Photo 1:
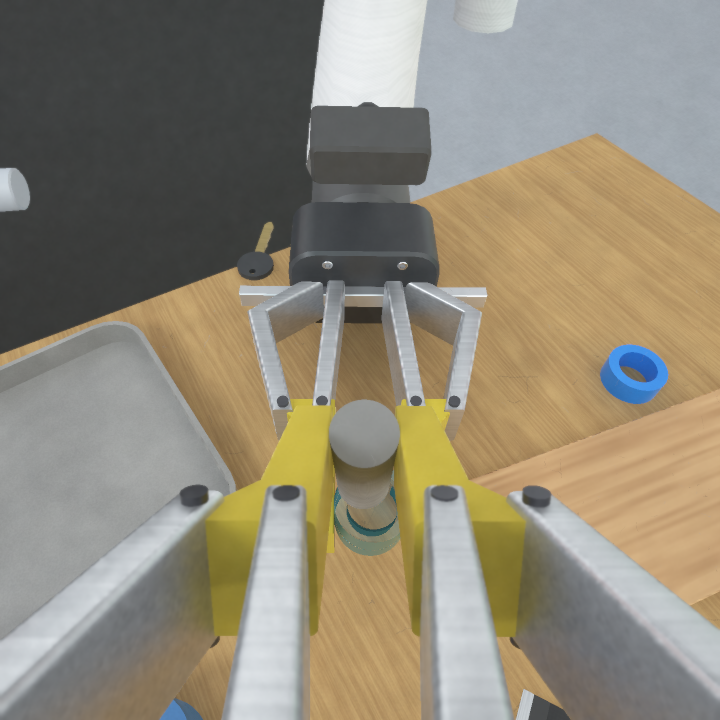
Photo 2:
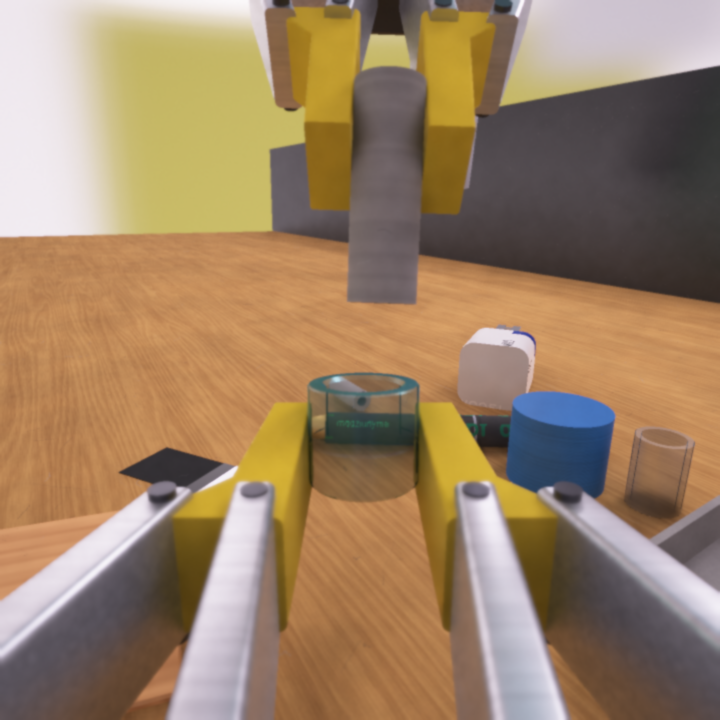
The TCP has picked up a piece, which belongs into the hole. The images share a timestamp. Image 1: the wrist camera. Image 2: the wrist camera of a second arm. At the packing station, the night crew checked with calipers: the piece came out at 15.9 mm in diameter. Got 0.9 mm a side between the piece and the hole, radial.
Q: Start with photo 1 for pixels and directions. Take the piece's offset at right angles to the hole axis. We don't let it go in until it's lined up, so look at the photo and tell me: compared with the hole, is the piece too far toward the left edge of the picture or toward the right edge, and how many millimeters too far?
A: Toward the left edge, 4.3 mm
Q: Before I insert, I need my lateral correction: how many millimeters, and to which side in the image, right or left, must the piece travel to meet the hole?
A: 4.3 mm, right
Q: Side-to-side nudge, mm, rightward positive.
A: 4.3 mm
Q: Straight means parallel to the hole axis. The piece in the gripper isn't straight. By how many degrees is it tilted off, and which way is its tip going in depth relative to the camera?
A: 4.5°, tip away from the camera
